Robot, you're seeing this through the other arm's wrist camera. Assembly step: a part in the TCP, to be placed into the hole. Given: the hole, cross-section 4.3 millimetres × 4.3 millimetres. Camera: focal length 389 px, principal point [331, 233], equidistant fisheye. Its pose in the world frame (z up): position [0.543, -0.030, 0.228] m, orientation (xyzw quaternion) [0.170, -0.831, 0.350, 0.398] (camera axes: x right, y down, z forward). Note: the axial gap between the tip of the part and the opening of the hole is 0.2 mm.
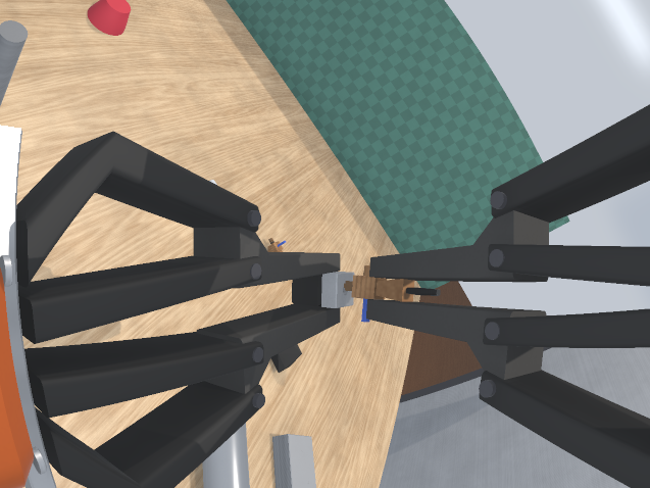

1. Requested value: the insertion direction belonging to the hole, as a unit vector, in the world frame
[0.22, -0.38, -0.90]
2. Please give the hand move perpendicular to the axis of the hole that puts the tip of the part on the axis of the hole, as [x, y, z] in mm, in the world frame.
[-1.0, 1.2, -0.8]
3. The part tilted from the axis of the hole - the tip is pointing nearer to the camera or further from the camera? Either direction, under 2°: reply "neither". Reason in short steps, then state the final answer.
Tip at [346, 285]
30 mm back along its center line: [415, 291]
If it were straight, that would be at [415, 290]
The difference has a component of 0.4 px further from the camera
At about 0.94 px/mm, that's 0.4 / 0.94 = 0.4 mm
Its back end leans asin(0.4 / 30) = 1° that way, so its tip points nearer to the camera
Answer: neither
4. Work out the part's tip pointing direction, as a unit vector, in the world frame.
[0.24, -0.39, -0.89]
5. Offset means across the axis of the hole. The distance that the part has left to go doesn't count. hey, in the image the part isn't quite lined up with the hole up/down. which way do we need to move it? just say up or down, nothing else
down
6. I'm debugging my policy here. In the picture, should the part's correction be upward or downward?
Downward
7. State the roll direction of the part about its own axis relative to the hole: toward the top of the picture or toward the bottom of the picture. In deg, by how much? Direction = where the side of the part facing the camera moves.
Hard to tell from this view: somewhere between 39° up and 8° down. A closer look or another angle would help.
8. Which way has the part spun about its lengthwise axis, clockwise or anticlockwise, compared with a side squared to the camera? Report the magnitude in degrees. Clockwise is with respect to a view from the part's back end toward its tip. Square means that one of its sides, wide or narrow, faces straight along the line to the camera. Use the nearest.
Can't tell exactly from this view: probably between 6° clockwise and 41° anticlockwise. A closer look or another angle would help.
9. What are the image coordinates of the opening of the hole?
[345, 289]
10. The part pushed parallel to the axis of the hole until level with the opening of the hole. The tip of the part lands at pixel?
[345, 285]
